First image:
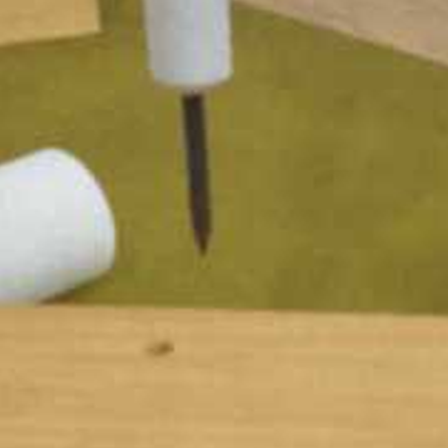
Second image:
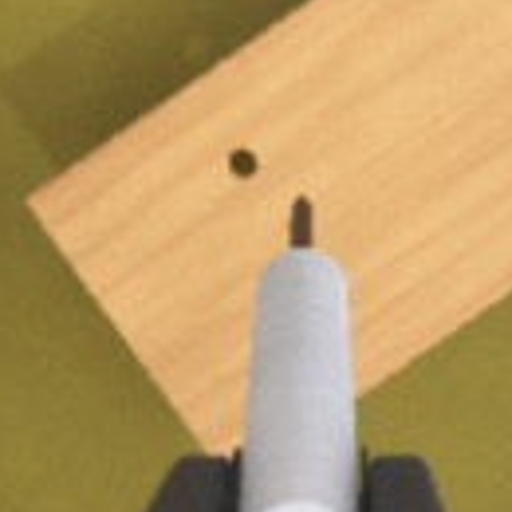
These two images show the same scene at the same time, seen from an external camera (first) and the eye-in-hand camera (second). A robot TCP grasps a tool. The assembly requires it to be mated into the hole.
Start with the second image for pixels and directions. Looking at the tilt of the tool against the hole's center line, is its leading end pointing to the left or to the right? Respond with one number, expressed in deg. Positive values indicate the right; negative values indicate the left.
-4

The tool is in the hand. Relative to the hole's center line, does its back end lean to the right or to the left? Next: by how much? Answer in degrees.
Right, 4°

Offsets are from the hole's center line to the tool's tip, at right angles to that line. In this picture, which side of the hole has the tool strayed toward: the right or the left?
It has strayed toward the right.

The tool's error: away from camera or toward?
Toward the camera.

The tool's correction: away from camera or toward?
Away from the camera.
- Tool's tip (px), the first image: (203, 255)
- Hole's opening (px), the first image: (158, 348)
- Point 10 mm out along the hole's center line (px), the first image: (150, 288)
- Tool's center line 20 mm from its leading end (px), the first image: (194, 123)
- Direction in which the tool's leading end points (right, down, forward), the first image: [-0.04, 0.80, 0.59]
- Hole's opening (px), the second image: (242, 163)
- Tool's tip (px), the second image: (302, 195)
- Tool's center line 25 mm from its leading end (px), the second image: (301, 283)
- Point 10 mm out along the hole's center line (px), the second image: (234, 191)
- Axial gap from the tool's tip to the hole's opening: 17.3 mm
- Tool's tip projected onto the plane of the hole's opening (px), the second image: (309, 147)
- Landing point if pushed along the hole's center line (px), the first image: (215, 362)

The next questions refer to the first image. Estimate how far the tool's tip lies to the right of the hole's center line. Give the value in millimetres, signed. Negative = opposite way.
8.2

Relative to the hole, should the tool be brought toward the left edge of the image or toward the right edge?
It should be brought toward the left edge.
